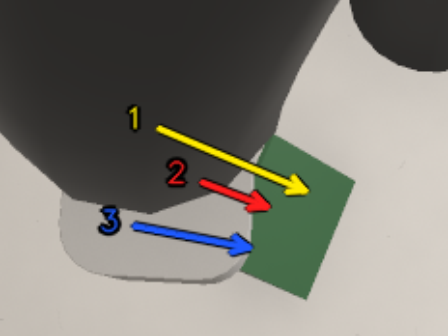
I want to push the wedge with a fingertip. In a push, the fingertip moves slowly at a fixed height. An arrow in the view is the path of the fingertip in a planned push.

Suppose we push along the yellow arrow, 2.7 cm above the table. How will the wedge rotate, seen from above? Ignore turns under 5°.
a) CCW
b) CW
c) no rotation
b

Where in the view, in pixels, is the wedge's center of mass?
[275, 213]

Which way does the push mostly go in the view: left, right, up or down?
right
